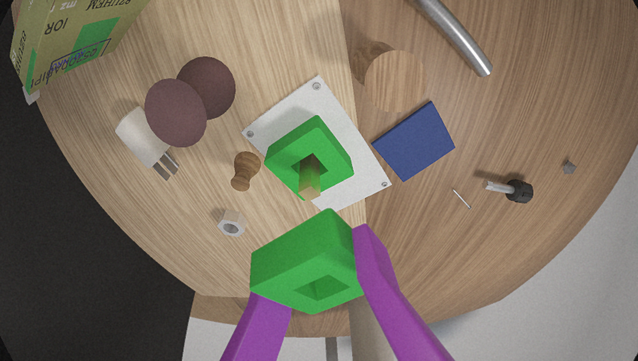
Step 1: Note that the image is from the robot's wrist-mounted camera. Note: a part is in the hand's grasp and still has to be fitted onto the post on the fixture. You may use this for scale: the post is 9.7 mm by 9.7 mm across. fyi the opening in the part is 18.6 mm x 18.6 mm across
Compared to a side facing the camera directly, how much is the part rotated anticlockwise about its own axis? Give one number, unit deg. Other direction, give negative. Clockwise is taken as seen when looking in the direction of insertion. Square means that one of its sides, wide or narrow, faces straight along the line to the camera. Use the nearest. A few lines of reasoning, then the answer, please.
Across its leading end, its midline runs from [281, 272] to [356, 232]
Square to the camera, that would run from [270, 260] to [362, 246]
So it's rolled about 30° anticlockwise
Answer: +30
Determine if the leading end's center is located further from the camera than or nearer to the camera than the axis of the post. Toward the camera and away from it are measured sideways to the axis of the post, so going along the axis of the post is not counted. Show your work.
Leading end at [316, 254], post at [309, 194]
Gap along the axis ≈ 39.4 mm
Pushed straight on, it lands at [315, 198]
Its miss has a component of 3.9 px further from the camera
Scale that way ≈ 1.18 px/mm
Offset = 3.9 / 1.18 = 3.3 mm
Answer: Further
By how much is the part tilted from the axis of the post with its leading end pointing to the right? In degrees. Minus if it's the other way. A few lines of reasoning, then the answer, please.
Leading end at [316, 254]
10 mm back along its center line: [319, 271]
If it were straight, that would be at [317, 272]
The difference has a component of 2.4 px to the right
At about 2.16 px/mm, that's 2.4 / 2.16 = 1.1 mm
Its back end leans asin(1.1 / 10) = 6° that way, so its leading end points to the left
Answer: -6
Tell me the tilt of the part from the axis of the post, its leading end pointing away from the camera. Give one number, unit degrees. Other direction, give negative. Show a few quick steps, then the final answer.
Leading end at [316, 254]
10 mm back along its center line: [319, 271]
If it were straight, that would be at [317, 272]
The difference has a component of 0.8 px nearer to the camera
At about 0.91 px/mm, that's 0.8 / 0.91 = 0.9 mm
Its back end leans asin(0.9 / 10) = 5° that way, so its leading end points further from the camera
Answer: +5
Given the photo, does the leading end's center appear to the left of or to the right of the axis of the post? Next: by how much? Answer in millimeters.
Right, 3.5 mm
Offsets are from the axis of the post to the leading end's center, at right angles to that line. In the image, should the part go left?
Yes
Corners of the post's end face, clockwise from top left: [297, 193], [311, 185], [320, 195], [307, 202]
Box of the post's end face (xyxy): [297, 185, 320, 202]
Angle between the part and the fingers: 9°
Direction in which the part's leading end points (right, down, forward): [-0.15, -0.58, 0.80]
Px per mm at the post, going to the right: 1.7
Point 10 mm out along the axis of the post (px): [309, 206]
